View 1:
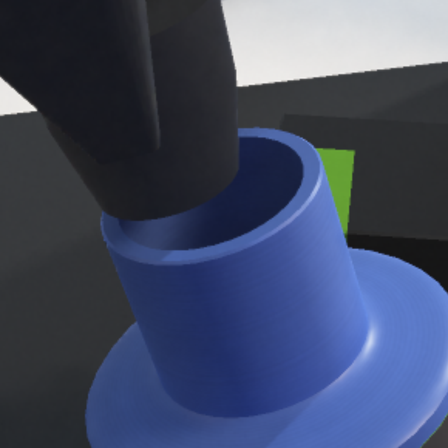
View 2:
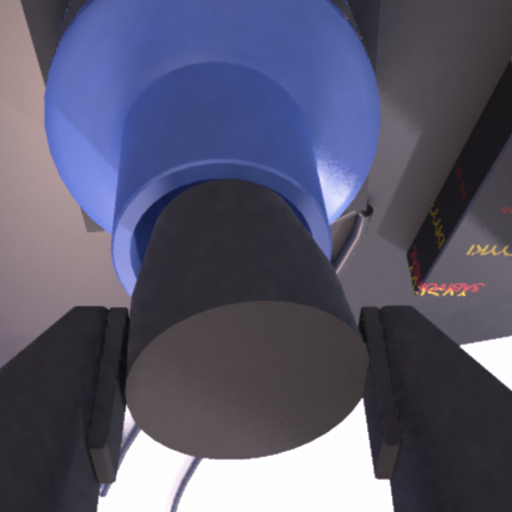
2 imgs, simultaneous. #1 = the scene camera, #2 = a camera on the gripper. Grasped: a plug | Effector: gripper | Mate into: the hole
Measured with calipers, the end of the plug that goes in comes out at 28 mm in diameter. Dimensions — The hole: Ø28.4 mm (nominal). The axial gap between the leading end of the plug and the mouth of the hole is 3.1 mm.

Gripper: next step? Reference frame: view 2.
Tilt the plug's tail end 3.7 deg left, pivoting on its leading end. Move the plug 0.5 mm left and 5.5 mm away from the camera. Then push it straight in.
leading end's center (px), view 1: (168, 180)
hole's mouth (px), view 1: (210, 191)
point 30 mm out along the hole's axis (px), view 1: (149, 14)
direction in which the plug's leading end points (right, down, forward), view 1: [0.24, 0.84, 0.48]
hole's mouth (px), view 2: (223, 257)
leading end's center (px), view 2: (226, 241)
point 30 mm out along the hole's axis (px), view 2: (232, 408)
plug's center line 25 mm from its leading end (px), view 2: (247, 370)
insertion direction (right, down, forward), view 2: [-0.09, -0.75, 0.66]
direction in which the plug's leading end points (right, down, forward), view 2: [-0.16, -0.75, 0.64]
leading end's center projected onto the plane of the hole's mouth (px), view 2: (225, 228)
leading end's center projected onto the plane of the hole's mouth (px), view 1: (174, 197)
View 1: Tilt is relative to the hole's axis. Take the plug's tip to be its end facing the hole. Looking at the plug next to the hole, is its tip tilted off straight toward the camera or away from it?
Its tip is tilted off toward the camera.
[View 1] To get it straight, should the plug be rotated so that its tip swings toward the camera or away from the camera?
Away from the camera
